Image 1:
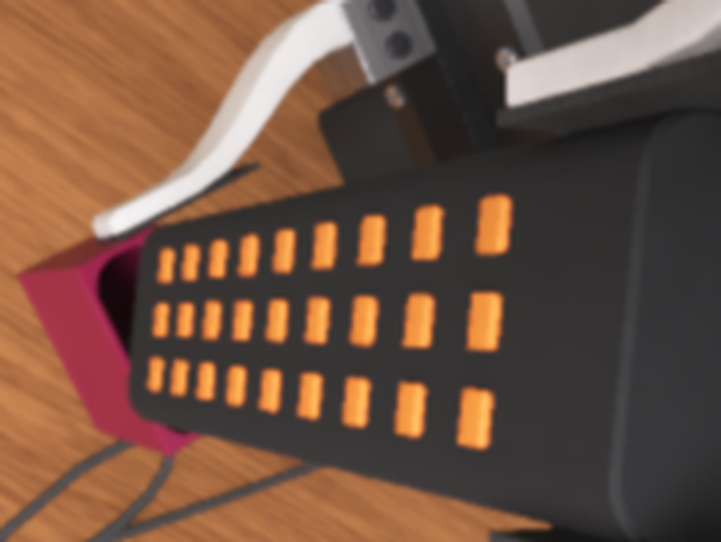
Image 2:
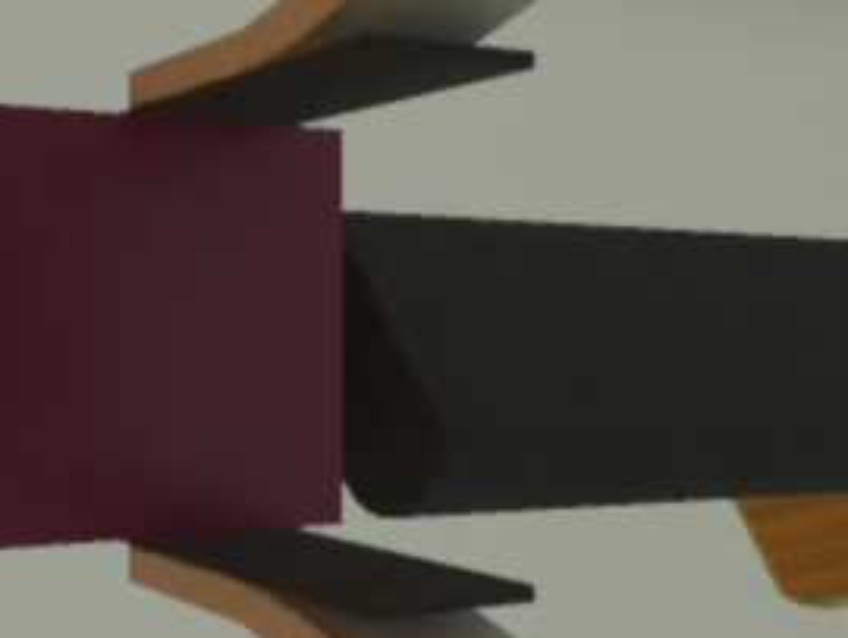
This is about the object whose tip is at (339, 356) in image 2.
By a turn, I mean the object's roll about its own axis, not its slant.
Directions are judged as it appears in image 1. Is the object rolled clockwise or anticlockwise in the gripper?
clockwise
